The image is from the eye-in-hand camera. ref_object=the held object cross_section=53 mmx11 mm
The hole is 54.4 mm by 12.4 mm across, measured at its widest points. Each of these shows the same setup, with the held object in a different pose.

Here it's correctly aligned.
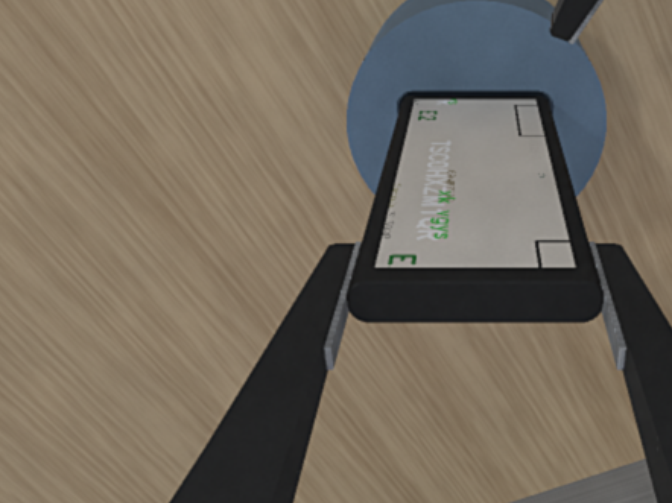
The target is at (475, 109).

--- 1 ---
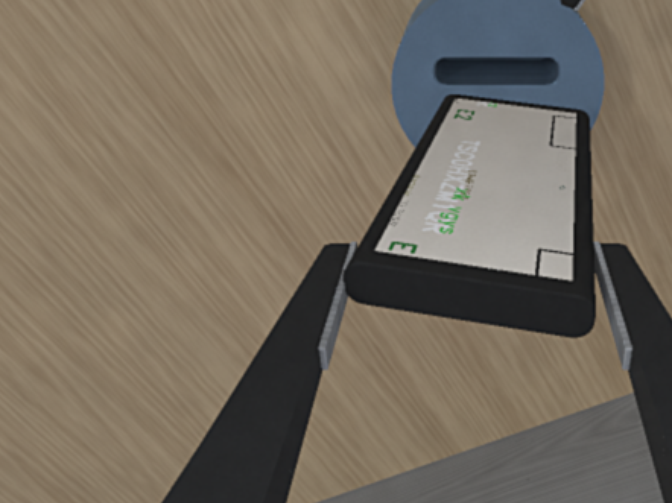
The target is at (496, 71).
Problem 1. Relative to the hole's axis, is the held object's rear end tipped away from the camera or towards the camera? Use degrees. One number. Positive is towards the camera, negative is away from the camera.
2

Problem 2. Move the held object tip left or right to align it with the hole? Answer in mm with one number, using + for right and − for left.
-5.0

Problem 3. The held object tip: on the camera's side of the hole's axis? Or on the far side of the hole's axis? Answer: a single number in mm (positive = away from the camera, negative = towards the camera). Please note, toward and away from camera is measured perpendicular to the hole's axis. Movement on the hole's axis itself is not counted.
-1.8
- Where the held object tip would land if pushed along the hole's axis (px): (507, 66)

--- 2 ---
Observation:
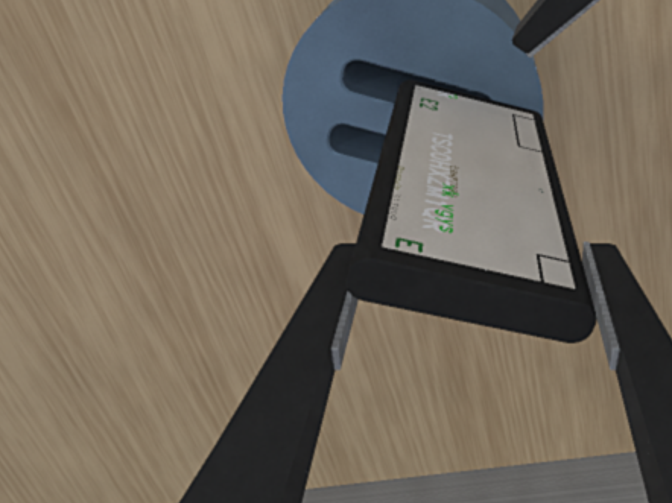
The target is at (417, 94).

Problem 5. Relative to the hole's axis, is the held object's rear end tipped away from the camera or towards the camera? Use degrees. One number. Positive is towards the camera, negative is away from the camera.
0

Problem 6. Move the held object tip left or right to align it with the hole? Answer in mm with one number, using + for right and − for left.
-19.3

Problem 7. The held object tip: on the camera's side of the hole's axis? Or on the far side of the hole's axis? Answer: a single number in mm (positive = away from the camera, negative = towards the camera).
2.2
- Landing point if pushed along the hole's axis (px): (470, 107)
